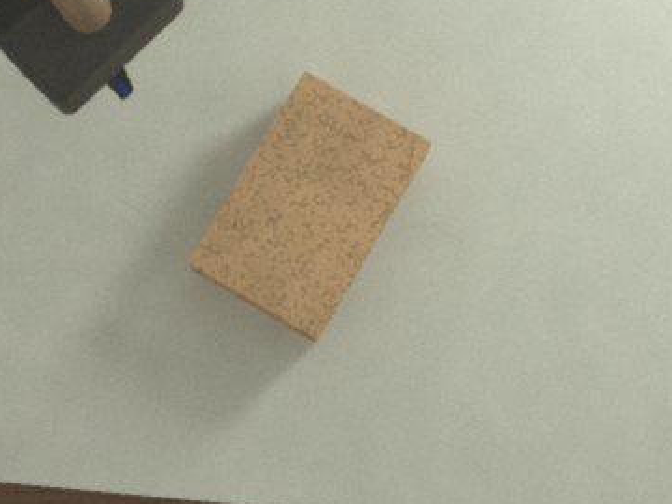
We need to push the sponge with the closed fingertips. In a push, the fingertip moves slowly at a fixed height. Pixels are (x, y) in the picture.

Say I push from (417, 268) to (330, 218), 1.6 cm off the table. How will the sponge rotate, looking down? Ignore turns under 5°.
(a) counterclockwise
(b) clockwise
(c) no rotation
c
